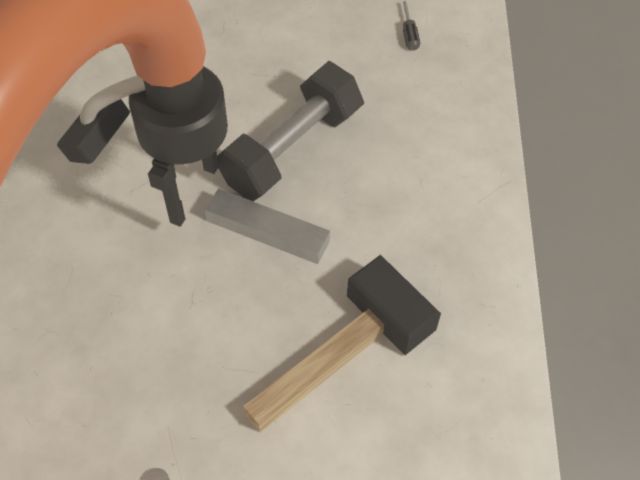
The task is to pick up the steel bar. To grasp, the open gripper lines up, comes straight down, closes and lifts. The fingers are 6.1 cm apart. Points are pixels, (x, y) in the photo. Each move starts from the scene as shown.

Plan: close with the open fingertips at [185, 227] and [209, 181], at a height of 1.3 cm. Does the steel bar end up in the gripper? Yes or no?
No

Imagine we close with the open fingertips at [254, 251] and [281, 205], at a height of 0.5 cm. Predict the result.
It's held firmly, and lifts cleanly.

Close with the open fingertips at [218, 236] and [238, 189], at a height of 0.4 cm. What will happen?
A finger hits the dumbbell on the way in.

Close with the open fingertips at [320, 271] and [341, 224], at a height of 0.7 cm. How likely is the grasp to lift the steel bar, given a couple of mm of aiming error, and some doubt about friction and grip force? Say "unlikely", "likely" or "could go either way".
could go either way
